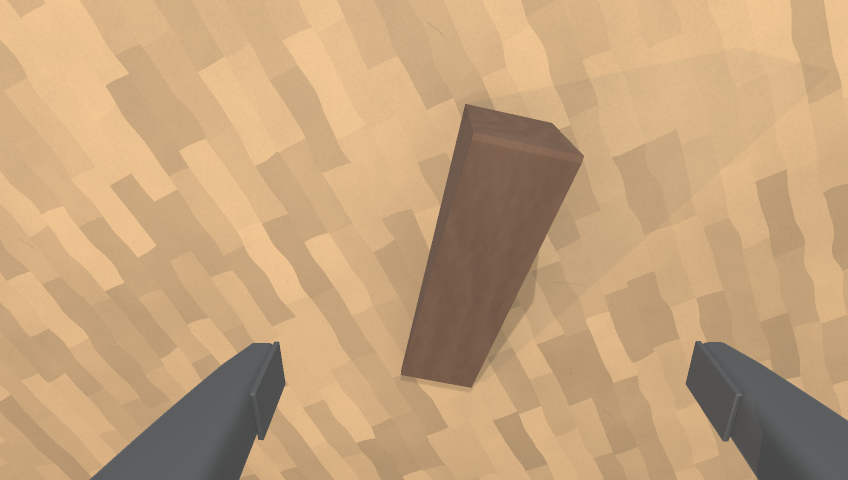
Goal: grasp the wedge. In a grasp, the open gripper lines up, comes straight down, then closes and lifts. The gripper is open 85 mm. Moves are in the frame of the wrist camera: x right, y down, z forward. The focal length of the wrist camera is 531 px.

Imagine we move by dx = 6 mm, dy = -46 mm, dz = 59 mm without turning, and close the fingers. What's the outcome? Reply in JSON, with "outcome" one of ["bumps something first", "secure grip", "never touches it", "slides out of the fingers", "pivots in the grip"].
{"outcome": "secure grip"}

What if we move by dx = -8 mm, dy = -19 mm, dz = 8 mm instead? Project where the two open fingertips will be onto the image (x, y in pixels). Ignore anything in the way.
[255, 271] and [633, 269]

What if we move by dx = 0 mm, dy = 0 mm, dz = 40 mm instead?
[319, 330] and [618, 329]

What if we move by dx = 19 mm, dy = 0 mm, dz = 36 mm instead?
[385, 333] and [693, 332]
